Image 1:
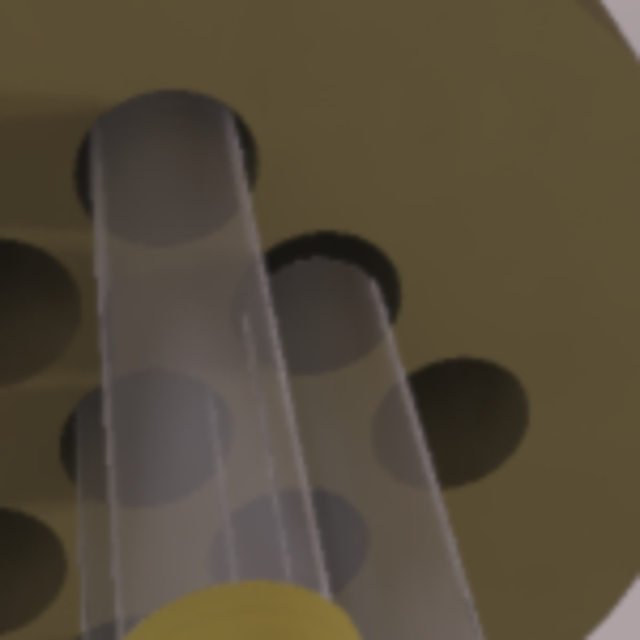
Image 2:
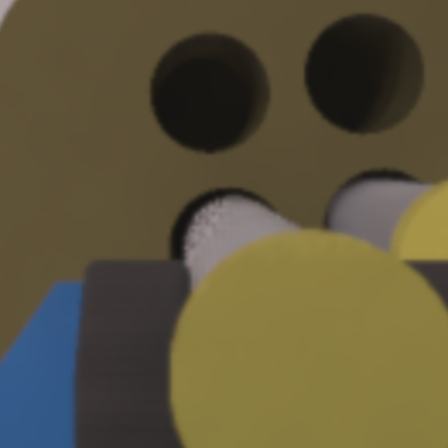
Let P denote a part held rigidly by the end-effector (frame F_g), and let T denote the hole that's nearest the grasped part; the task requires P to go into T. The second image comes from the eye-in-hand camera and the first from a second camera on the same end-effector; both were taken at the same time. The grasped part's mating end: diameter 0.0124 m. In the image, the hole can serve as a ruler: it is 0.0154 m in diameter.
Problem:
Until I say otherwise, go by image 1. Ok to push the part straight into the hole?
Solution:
Yes. It's lined up and straight, so slide it straight in.
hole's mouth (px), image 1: [317, 304]
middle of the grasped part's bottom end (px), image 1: [312, 311]
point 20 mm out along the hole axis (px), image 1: [352, 452]
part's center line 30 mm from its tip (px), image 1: [369, 550]
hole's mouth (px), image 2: [228, 247]
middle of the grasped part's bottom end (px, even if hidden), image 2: [234, 245]
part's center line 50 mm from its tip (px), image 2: [254, 279]
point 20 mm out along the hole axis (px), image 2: [235, 258]
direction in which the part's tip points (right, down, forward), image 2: [0.00, -0.02, 1.00]
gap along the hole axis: 0.2 mm
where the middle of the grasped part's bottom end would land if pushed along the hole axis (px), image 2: [234, 245]
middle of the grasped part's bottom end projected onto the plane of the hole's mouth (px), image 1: [312, 310]
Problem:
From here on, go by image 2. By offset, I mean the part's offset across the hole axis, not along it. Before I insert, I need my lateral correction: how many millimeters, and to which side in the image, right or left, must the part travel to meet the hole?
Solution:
0.7 mm, left
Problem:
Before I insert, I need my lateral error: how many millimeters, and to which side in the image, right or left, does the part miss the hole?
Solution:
0.7 mm, right
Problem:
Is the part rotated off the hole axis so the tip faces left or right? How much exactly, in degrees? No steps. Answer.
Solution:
right, 0.1 degrees
